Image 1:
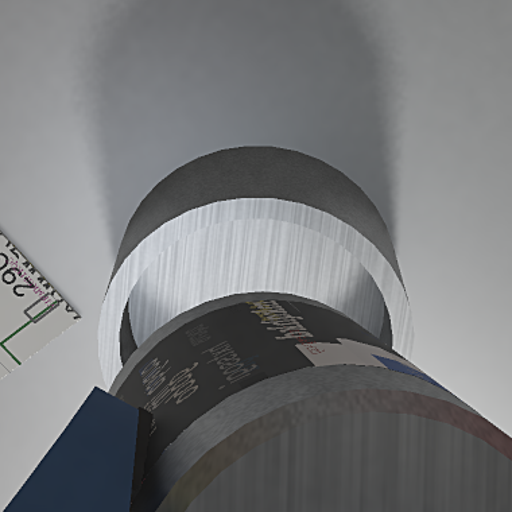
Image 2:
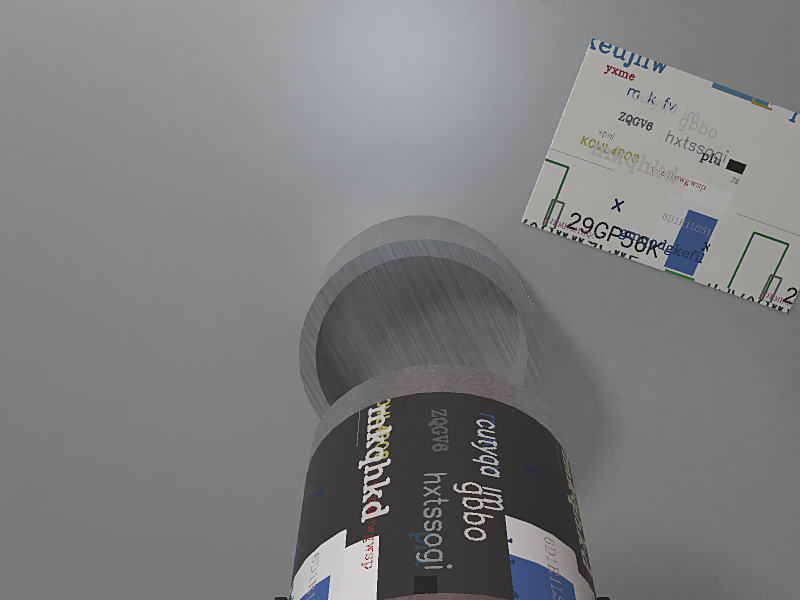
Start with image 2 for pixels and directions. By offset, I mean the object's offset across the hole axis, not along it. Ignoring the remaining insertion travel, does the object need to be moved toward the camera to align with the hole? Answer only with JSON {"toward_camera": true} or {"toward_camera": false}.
{"toward_camera": true}
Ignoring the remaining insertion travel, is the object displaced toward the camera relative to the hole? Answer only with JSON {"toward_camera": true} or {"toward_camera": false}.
{"toward_camera": false}
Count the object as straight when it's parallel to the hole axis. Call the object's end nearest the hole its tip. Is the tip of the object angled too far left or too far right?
Too far right
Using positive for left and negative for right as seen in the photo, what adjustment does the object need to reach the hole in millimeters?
+2.3 mm
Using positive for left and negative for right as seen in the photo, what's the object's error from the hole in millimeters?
-2.3 mm
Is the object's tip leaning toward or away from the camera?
It's leaning toward the camera.
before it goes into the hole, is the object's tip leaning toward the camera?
yes
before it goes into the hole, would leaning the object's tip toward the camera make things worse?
yes
